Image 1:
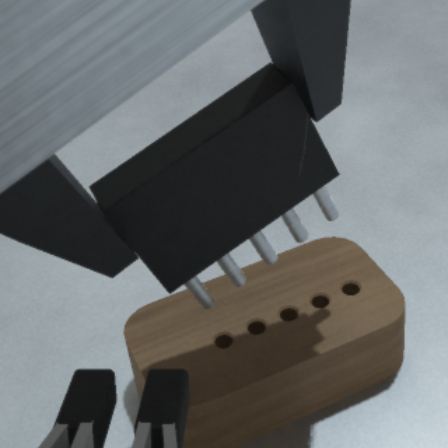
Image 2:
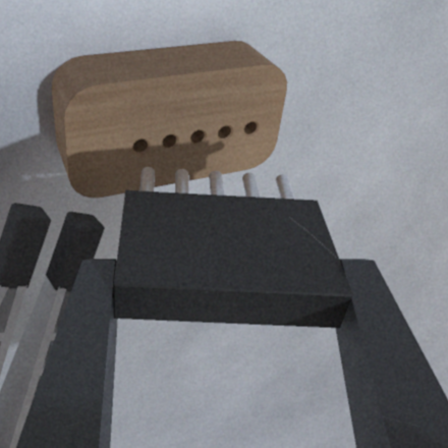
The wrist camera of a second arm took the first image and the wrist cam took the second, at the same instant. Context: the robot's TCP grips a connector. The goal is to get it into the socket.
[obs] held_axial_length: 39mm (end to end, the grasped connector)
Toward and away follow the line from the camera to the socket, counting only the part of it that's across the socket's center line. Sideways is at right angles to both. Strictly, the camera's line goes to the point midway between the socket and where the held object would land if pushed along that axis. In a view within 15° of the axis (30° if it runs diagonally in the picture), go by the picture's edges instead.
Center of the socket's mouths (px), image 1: (288, 313)
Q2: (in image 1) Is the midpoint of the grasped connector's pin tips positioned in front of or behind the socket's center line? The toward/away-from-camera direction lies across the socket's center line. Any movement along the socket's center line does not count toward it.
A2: In front
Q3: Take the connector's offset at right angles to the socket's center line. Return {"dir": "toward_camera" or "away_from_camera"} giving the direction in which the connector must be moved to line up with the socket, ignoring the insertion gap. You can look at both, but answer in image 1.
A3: {"dir": "away_from_camera"}
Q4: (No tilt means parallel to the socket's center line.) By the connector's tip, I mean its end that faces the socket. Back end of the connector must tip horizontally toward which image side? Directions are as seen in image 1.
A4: Right
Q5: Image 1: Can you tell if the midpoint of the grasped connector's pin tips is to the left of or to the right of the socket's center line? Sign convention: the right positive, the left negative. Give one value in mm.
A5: -2.9
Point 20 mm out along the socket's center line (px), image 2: (231, 180)
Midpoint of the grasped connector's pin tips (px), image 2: (215, 176)
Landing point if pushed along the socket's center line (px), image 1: (276, 317)
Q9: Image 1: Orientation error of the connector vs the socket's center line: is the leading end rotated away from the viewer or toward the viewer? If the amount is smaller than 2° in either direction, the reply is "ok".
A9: Away
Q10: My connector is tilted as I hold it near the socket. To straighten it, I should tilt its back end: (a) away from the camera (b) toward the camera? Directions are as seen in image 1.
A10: a
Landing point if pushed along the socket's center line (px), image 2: (187, 138)
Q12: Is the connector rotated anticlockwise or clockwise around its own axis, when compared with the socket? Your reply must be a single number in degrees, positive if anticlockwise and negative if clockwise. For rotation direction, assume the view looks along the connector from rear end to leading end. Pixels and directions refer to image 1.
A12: -1.0
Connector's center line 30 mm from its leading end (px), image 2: (226, 269)
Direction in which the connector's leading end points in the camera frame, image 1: [0.39, 0.65, 0.66]
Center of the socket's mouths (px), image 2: (198, 137)
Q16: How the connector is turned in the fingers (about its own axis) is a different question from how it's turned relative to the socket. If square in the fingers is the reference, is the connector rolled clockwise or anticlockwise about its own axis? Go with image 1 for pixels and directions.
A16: Clockwise
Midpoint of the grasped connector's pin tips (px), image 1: (270, 258)
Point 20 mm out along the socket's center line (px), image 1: (283, 245)
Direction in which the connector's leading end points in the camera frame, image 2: [0.00, -0.55, 0.84]
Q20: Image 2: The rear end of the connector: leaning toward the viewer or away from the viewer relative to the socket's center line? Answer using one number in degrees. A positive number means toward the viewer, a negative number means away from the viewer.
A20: 12.2
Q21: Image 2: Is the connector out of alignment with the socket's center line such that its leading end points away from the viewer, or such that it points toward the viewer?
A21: Away
